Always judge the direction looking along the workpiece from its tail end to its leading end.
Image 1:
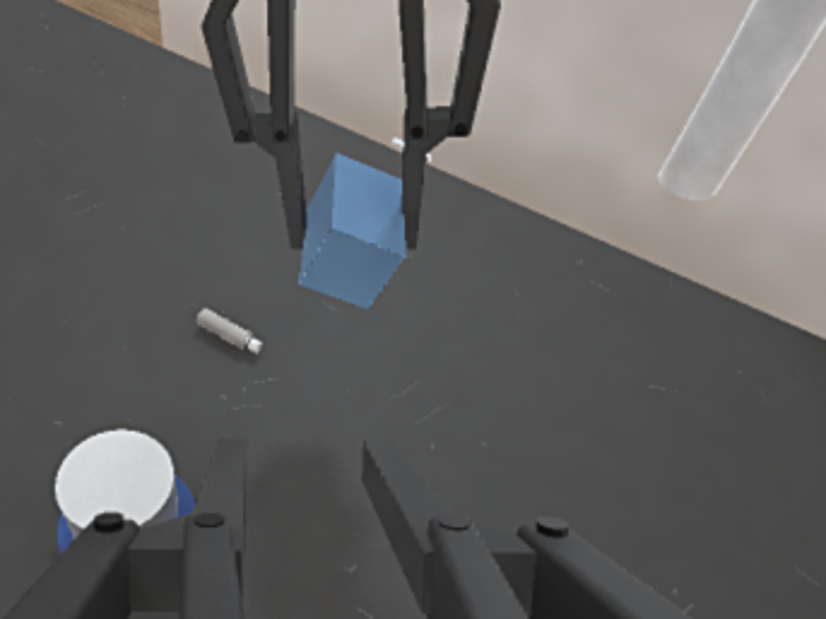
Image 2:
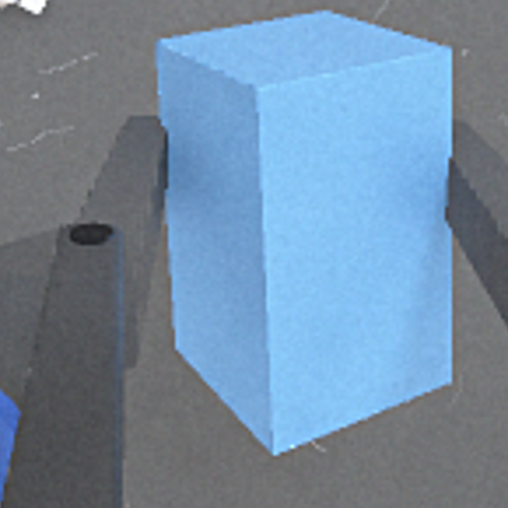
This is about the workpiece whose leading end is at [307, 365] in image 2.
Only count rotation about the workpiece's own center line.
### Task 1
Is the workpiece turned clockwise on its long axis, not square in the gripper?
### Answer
no
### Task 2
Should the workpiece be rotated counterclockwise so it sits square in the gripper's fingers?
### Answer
no
